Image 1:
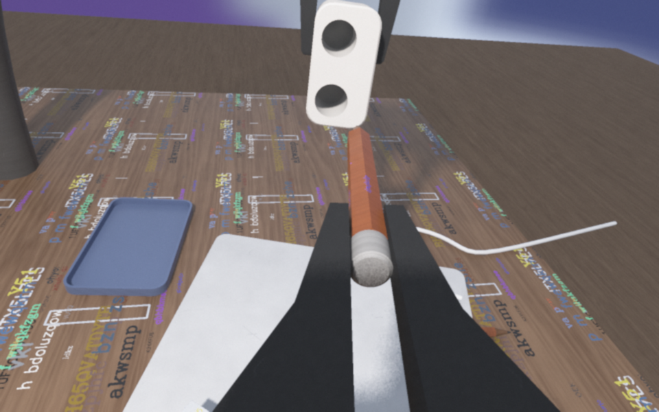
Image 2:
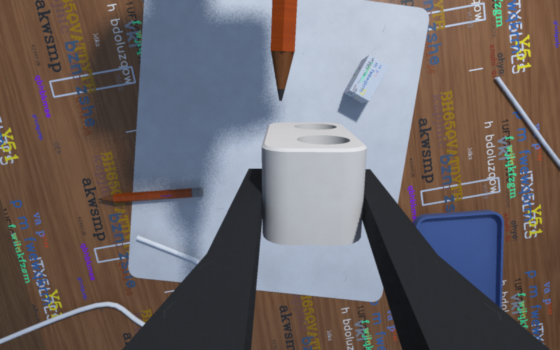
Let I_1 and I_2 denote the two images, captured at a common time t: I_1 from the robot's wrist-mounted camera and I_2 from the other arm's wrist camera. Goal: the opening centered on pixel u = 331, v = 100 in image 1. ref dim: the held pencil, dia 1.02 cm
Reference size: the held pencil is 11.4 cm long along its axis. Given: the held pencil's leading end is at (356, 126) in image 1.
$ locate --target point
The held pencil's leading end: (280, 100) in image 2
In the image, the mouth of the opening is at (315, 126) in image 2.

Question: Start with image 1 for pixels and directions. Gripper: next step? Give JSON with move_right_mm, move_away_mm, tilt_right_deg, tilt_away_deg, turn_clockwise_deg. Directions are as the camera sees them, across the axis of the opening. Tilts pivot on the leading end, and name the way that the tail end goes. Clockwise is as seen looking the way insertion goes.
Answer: {"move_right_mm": -10.3, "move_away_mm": -11.4, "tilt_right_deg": 2, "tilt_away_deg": 1, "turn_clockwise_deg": 0}
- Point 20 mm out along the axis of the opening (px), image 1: (331, 112)
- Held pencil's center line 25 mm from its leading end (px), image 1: (358, 144)
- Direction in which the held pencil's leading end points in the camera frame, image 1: [0.03, -0.46, 0.89]
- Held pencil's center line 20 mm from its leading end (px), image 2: (282, 45)
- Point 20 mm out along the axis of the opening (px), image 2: (317, 70)
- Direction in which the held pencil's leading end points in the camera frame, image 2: [-0.04, 0.96, 0.28]
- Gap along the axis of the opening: 8.8 mm
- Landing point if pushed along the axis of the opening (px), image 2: (280, 123)
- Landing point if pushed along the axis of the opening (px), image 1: (355, 120)
